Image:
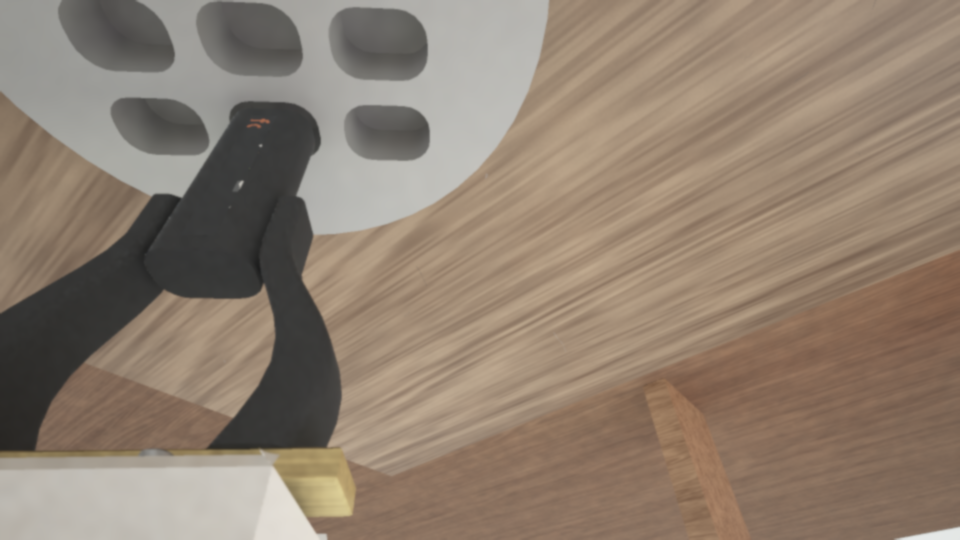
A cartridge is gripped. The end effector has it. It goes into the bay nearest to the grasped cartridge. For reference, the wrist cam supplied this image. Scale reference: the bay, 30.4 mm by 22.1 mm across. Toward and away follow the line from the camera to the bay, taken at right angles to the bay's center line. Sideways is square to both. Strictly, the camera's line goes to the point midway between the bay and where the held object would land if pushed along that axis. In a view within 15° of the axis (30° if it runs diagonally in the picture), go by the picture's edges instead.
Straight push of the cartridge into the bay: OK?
Yes. It's lined up and straight, so guide it straight in.
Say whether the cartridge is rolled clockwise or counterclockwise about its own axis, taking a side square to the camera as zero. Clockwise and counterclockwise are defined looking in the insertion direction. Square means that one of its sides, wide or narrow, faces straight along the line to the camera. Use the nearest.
Counterclockwise
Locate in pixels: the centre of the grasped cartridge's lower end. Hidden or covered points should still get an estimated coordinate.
[275, 133]
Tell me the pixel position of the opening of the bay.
[276, 131]
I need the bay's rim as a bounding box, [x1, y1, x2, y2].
[229, 101, 320, 158]
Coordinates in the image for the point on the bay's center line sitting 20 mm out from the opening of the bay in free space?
[260, 163]
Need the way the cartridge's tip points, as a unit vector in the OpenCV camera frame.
[-0.04, -0.72, 0.69]
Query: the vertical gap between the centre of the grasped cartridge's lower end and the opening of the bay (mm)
1.3 mm
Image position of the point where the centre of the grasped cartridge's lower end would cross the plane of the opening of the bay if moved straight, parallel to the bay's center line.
[276, 131]
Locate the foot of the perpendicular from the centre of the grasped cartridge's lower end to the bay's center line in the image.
[275, 133]
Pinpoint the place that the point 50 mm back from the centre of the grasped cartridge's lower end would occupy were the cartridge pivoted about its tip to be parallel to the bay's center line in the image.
[229, 226]
